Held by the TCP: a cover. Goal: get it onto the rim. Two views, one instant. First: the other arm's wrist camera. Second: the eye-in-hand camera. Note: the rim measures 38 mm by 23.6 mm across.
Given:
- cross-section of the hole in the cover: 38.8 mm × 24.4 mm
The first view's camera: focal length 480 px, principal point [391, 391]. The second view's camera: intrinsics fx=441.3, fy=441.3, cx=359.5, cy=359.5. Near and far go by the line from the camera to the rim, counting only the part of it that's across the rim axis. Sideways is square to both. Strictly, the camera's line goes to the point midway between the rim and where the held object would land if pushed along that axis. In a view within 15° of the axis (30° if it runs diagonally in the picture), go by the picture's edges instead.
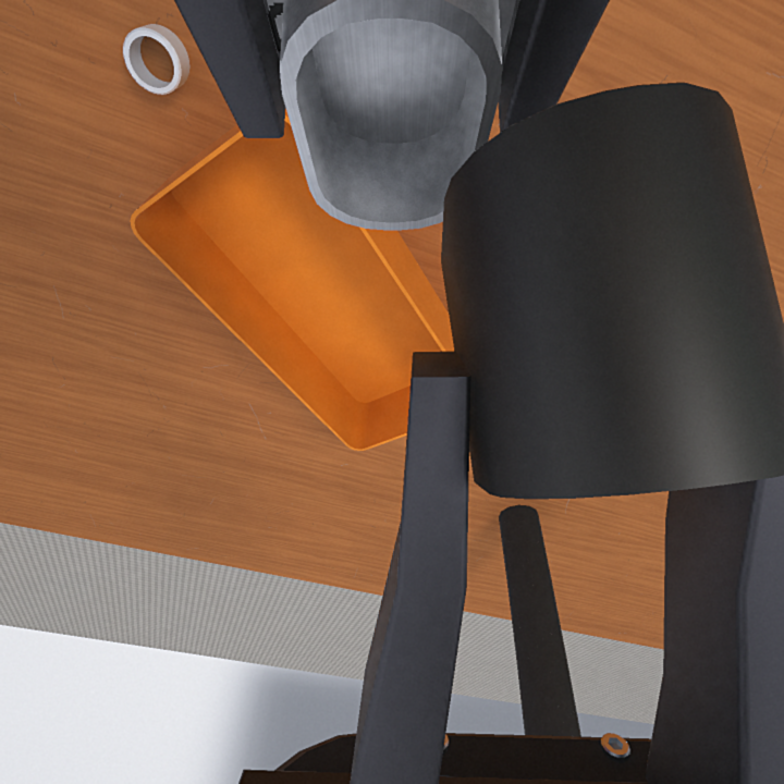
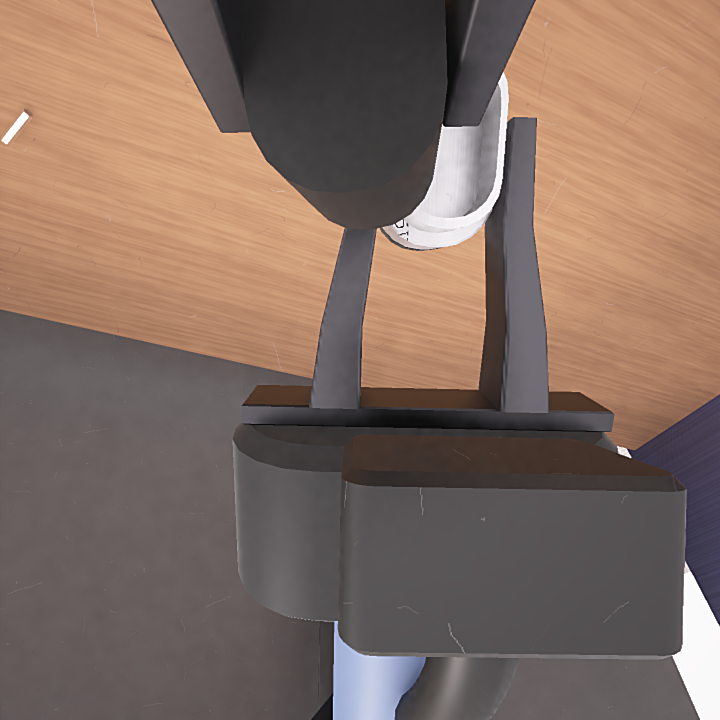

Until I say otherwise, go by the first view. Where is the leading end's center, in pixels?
[554, 213]
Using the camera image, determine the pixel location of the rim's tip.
[392, 148]
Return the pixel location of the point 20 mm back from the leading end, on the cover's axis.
[584, 375]
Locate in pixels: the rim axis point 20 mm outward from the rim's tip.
[392, 297]
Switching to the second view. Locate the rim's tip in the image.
[452, 139]
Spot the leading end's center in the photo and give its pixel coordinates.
[364, 122]
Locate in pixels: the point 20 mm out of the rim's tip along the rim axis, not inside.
[476, 108]
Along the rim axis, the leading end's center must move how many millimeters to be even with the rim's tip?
9 mm
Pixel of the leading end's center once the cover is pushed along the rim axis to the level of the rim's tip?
[363, 135]
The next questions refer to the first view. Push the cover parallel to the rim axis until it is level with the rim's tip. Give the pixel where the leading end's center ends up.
[549, 149]
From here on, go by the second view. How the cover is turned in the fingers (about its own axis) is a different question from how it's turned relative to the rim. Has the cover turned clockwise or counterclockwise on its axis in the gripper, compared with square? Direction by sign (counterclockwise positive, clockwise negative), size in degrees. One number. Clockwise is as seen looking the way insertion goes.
+1
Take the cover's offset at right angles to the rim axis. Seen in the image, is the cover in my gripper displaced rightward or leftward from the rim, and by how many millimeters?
Leftward, 18 mm
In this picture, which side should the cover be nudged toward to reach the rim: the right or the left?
It should be nudged toward the right.
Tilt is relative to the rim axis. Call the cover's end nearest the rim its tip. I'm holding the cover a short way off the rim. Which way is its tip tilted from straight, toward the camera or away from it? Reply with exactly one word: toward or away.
toward
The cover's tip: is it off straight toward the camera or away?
Toward, by 2°.
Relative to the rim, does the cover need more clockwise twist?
Yes.
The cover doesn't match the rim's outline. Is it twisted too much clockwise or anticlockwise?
anticlockwise
